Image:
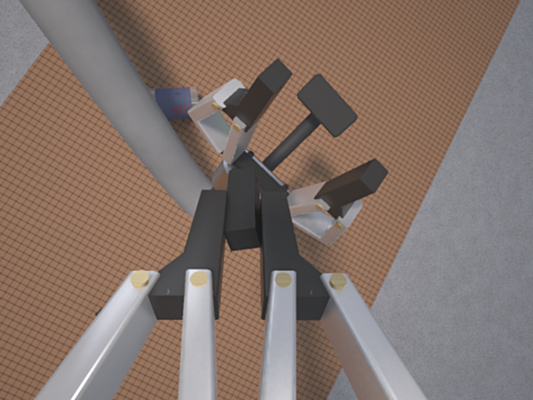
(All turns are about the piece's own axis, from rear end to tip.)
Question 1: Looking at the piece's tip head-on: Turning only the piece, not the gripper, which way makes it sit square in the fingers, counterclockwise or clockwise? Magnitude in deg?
counterclockwise, 14°
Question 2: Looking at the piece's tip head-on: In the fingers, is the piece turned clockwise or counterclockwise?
clockwise
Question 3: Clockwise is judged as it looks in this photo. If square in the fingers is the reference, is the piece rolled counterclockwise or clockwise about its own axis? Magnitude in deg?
counterclockwise, 14°
